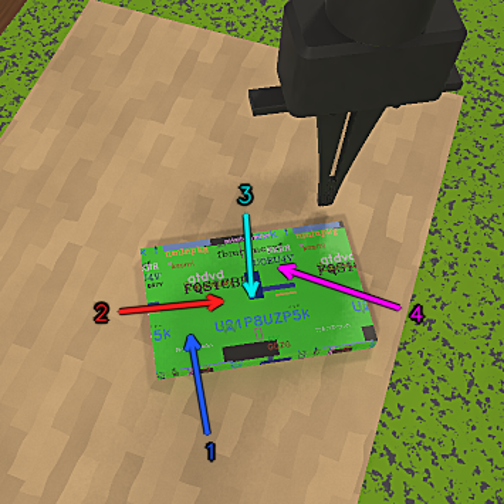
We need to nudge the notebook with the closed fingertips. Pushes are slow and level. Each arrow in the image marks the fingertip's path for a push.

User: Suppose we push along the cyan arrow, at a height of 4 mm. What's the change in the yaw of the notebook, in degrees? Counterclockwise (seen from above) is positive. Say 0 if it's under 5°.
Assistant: 0
